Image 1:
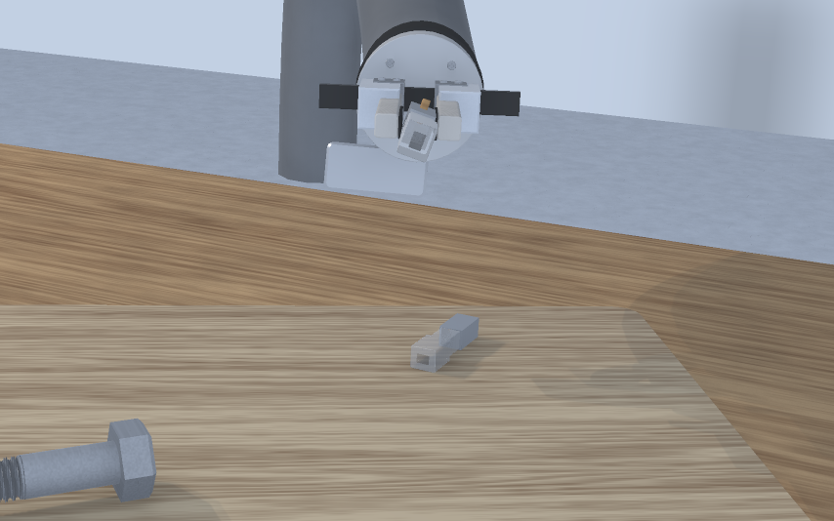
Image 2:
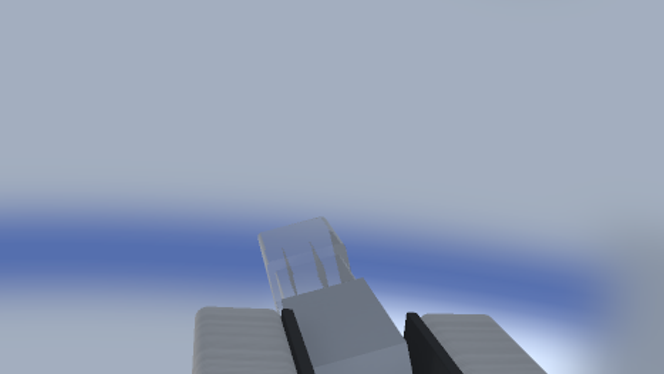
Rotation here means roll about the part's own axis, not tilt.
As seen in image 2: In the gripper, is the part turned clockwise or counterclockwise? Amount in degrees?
Counterclockwise, 17.8°
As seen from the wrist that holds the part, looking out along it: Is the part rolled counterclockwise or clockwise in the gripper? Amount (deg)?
Counterclockwise, 17.8°
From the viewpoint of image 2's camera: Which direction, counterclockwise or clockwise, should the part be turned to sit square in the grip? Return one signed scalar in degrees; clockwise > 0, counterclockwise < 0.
17.8
